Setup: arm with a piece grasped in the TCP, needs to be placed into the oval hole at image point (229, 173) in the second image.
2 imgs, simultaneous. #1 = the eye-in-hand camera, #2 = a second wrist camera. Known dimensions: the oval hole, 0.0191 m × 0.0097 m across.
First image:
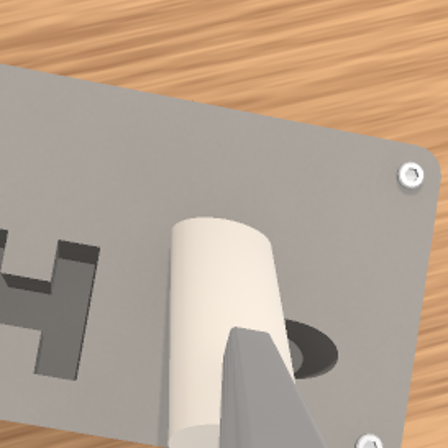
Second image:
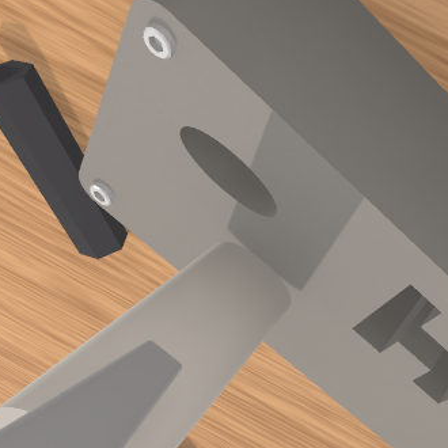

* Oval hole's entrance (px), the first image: [282, 348]
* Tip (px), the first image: [221, 239]
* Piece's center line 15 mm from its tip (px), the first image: [224, 281]
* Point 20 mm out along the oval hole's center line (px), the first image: [308, 344]
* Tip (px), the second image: [253, 276]
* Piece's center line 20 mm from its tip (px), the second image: [209, 319]
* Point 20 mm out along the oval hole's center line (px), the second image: [142, 248]
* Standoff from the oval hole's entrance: 2.8 mm
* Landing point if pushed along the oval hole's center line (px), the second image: [262, 267]
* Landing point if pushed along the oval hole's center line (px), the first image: [218, 241]
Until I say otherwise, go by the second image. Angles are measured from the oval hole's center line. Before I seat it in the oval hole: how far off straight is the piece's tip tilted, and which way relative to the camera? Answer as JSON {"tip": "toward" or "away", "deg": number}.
{"tip": "away", "deg": 32}
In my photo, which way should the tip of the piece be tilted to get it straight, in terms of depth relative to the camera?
Toward the camera
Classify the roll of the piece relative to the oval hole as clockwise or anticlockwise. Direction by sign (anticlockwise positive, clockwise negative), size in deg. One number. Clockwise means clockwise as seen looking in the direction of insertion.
0
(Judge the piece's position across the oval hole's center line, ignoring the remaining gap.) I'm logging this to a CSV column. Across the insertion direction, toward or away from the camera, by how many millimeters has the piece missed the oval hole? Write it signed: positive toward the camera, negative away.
-14.3
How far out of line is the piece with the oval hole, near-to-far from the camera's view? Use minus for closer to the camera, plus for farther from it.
+14.3 mm
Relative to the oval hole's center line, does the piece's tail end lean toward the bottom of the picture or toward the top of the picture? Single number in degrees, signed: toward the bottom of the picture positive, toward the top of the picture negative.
-3
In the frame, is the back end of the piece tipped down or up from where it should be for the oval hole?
up
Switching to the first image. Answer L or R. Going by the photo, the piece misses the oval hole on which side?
L
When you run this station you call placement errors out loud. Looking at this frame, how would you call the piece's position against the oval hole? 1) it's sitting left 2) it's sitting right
1
